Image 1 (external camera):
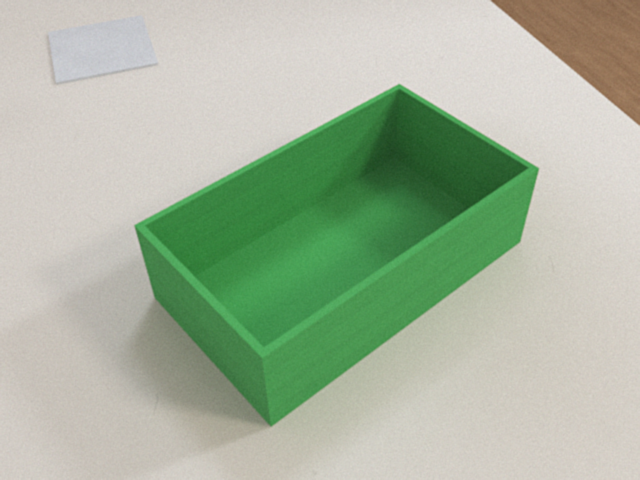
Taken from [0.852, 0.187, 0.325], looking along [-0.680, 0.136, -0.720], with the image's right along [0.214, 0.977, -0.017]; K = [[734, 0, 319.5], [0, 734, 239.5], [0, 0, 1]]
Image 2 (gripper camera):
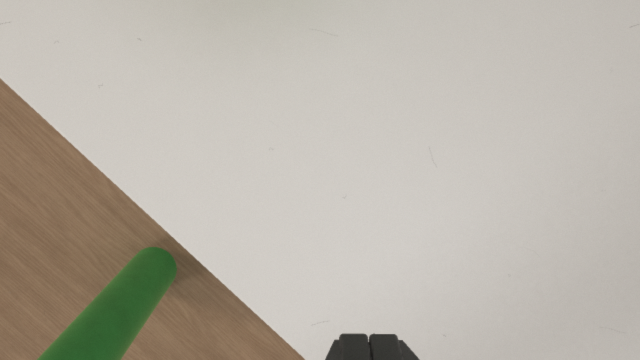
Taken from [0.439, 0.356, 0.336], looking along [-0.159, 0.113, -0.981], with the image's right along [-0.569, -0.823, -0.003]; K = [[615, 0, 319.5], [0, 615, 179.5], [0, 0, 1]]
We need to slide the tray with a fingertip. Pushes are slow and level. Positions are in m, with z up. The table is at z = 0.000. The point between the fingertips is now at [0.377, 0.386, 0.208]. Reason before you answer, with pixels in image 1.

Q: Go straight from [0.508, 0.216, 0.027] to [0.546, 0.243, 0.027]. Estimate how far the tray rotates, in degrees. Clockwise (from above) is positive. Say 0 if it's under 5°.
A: Center of mass: [342, 244]
Path: [254, 176] to [309, 211]
Looking along the push, its line passes 0.002 m left of the center of mass.
That leaves almost no lever to turn it.
Answer: 0
